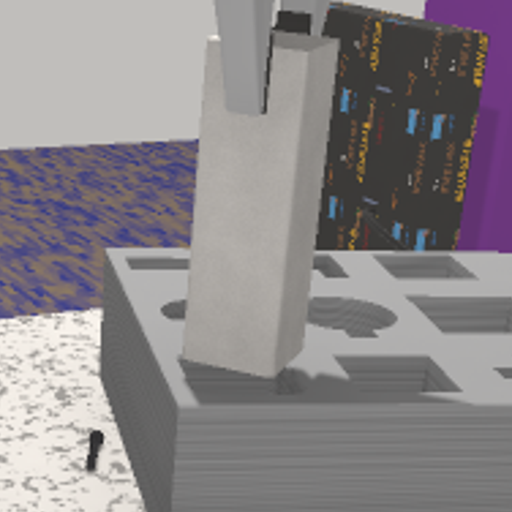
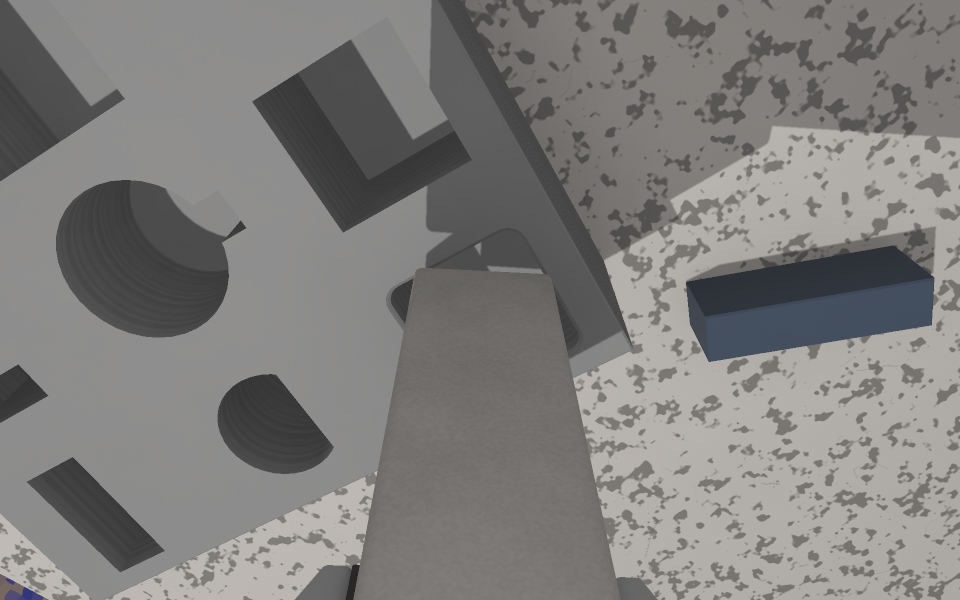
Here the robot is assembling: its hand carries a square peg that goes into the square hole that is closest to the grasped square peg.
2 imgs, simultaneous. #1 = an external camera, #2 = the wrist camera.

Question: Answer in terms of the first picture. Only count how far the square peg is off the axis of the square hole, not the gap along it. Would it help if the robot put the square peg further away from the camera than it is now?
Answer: No

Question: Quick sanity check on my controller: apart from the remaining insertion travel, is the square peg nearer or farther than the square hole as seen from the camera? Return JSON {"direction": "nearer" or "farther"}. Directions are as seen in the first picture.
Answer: {"direction": "farther"}

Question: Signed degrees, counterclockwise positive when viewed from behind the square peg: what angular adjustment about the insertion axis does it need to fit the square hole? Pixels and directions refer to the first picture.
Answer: +33

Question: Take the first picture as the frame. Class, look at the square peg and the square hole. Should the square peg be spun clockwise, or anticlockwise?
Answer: anticlockwise

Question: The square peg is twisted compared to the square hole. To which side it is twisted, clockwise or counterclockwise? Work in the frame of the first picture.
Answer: Clockwise
